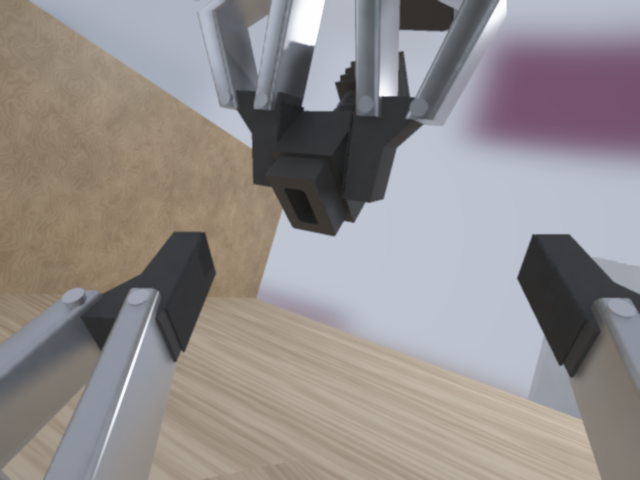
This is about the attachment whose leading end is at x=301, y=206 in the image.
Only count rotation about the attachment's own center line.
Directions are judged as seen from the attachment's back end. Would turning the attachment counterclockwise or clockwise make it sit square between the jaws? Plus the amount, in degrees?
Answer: Counterclockwise, 5°
